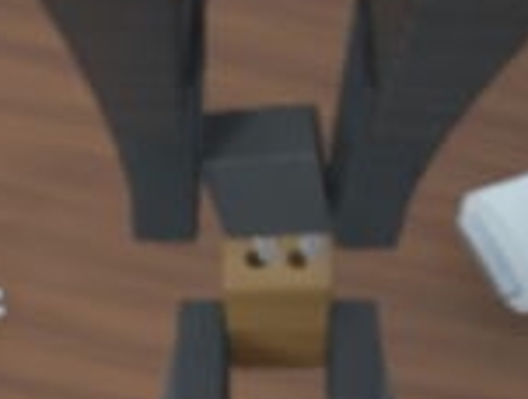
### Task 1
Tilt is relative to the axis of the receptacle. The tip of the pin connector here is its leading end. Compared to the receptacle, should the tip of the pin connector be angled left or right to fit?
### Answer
Left.
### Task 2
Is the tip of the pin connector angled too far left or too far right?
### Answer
Too far right
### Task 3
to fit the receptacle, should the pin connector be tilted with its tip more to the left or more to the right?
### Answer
left
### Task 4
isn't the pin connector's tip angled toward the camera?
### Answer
no
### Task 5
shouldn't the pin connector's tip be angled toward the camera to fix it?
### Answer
yes
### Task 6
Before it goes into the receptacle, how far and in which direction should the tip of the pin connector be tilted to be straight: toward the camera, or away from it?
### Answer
5.5° toward the camera
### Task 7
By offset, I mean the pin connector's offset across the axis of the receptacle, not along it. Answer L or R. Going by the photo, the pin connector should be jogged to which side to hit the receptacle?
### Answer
L
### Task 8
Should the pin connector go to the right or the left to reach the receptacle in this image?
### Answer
The left
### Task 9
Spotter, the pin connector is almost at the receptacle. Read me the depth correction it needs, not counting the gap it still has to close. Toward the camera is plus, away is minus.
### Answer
-3.2 mm
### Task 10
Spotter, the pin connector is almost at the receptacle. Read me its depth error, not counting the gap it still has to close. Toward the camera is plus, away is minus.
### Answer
+3.2 mm
